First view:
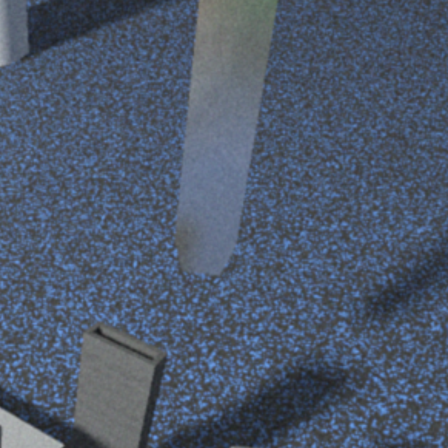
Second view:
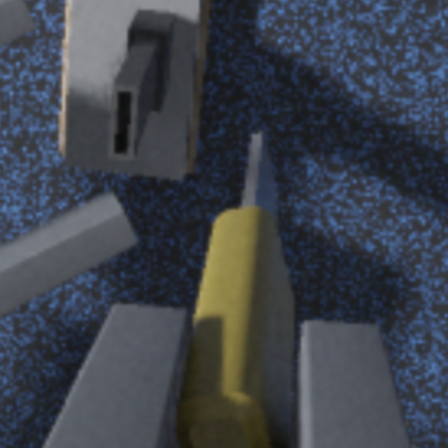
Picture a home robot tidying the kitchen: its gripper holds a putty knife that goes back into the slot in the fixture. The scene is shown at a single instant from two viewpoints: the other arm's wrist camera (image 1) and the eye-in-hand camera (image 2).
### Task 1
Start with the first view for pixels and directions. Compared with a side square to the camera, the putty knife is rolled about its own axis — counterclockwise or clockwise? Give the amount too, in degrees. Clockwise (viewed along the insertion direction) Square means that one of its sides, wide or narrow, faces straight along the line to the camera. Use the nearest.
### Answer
Clockwise, 2 deg
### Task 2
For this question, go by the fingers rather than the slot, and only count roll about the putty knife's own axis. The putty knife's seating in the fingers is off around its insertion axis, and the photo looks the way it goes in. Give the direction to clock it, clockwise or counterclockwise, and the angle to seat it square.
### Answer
clockwise, 17°
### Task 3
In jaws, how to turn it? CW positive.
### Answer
+17°
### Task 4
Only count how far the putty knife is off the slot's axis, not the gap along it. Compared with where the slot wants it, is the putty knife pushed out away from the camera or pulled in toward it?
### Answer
Pushed out
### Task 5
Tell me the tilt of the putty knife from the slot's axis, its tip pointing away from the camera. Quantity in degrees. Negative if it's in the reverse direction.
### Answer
-1
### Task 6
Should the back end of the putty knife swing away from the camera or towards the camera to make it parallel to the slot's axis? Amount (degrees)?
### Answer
Towards, 1 deg
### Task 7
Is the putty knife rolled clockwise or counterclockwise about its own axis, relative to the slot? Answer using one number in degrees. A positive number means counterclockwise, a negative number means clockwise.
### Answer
20
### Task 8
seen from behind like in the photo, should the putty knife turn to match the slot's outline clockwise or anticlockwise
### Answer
clockwise
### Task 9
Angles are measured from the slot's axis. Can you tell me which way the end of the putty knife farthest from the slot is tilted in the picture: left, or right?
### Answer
Left
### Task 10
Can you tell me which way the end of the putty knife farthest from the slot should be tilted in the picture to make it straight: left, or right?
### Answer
Right
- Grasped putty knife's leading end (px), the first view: x=200, y=272
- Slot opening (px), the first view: x=125, y=342
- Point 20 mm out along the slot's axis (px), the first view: x=139, y=256
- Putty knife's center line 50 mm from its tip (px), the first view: x=234, y=30
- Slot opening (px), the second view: x=123, y=123
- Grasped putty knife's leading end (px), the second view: x=266, y=152
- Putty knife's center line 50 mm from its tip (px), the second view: x=256, y=244
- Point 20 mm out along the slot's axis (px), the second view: x=107, y=160
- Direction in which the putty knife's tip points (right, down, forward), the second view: [0.12, -0.36, 0.93]
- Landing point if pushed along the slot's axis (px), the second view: x=266, y=146
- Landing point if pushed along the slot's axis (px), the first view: x=198, y=284
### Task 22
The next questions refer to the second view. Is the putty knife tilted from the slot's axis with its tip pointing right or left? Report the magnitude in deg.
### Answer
Right, 1 deg
